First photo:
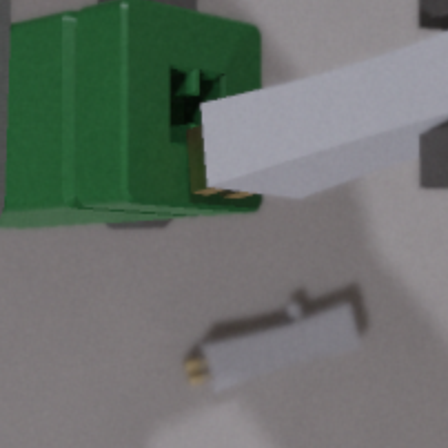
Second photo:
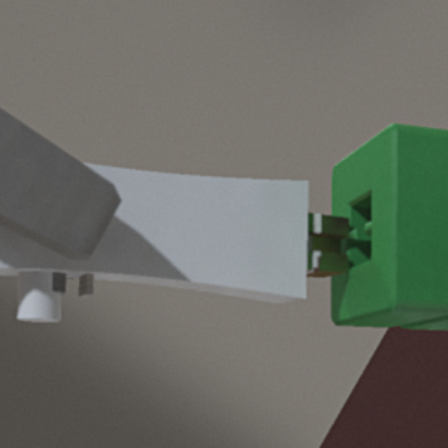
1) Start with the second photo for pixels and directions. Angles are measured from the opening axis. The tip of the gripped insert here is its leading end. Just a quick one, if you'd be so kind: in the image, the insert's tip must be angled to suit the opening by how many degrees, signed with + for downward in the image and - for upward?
-2°
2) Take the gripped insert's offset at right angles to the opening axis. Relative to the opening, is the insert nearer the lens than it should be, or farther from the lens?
Farther
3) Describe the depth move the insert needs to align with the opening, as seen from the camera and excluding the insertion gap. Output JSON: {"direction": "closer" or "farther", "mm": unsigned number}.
{"direction": "closer", "mm": 5}
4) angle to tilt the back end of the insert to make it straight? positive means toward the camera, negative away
-8°
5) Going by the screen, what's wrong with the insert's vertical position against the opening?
It's low
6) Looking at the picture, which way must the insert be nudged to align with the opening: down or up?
Up
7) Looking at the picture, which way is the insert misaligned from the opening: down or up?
Down
